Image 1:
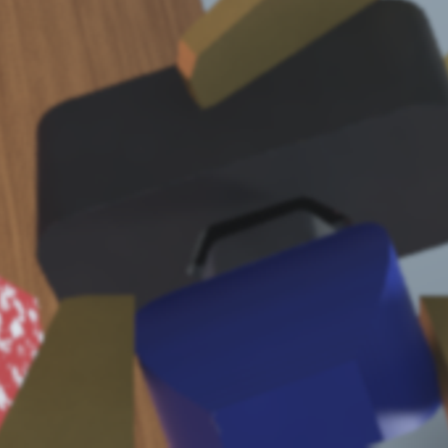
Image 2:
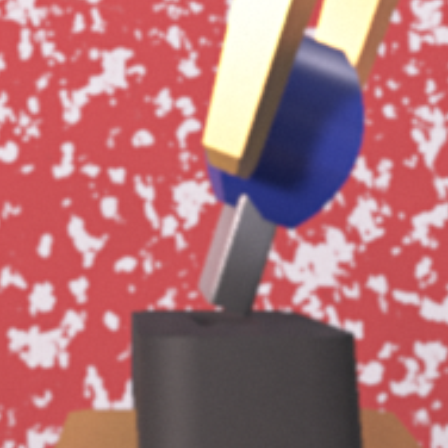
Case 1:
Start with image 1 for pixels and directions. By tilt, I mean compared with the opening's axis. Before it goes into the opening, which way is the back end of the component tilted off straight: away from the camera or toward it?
The back end is tilted 21° toward the camera.

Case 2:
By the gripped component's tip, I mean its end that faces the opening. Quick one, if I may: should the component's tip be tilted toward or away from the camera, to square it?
Toward

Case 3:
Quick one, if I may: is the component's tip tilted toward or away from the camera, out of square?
Away
